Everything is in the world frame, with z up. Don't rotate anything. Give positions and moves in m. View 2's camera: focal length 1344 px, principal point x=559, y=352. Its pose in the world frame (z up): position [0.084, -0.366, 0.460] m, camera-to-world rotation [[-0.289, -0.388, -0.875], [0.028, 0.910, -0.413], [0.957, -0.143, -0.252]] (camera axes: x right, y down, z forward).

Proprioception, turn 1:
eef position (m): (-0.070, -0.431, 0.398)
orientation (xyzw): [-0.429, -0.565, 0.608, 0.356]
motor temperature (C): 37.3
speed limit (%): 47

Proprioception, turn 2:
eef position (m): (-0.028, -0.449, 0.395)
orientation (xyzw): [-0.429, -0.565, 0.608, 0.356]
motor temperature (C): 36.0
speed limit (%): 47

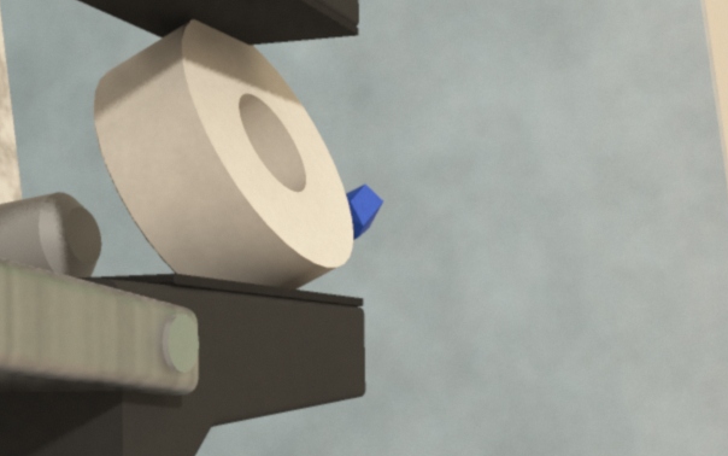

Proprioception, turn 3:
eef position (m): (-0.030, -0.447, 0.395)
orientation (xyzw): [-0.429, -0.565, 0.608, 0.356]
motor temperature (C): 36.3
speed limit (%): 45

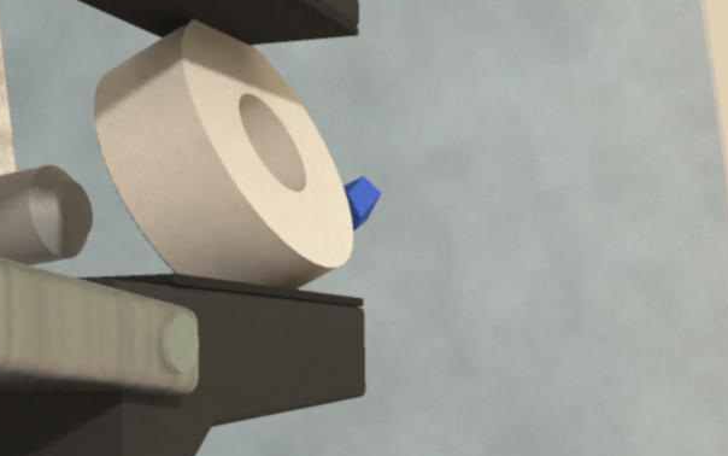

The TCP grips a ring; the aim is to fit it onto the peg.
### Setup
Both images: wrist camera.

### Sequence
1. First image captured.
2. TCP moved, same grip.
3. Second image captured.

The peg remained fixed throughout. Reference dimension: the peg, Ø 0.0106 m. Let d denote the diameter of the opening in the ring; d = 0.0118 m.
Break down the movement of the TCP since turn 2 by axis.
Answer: (-0.002, 0.002, 0.000)

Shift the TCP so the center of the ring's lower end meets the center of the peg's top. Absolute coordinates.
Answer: (-0.029, -0.447, 0.381)

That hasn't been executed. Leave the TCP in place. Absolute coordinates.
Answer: (-0.030, -0.447, 0.395)
